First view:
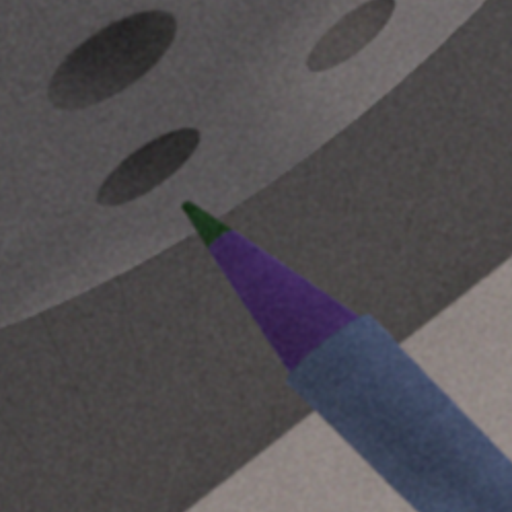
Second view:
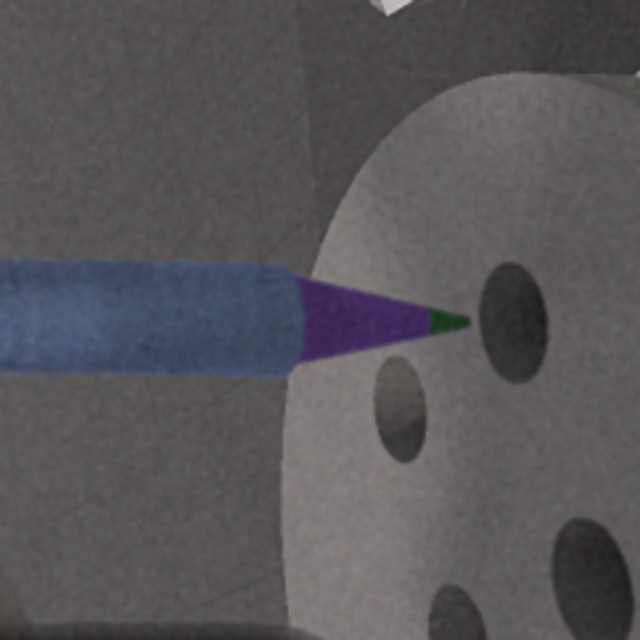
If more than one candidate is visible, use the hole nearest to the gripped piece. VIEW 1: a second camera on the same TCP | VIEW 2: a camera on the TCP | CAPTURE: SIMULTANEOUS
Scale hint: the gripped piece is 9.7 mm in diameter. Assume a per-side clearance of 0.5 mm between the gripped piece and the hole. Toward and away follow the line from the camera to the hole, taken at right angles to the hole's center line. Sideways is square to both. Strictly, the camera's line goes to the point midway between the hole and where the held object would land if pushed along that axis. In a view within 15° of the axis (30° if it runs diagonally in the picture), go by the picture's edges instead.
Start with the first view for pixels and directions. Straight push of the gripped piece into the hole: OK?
Yes. It's lined up and straight, so slide it straight in.
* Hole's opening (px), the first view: (149, 167)
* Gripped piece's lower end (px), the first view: (185, 203)
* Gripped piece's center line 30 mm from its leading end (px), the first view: (430, 451)
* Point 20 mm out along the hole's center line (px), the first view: (320, 338)
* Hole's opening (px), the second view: (512, 322)
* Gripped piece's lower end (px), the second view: (468, 322)
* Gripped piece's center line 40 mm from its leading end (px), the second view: (17, 315)
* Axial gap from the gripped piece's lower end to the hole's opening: 4.1 mm
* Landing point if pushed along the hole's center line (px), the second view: (512, 322)
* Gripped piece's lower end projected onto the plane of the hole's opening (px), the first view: (149, 167)
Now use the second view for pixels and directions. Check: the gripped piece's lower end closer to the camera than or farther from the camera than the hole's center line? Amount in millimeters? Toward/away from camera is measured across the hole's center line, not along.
Closer, 0.1 mm
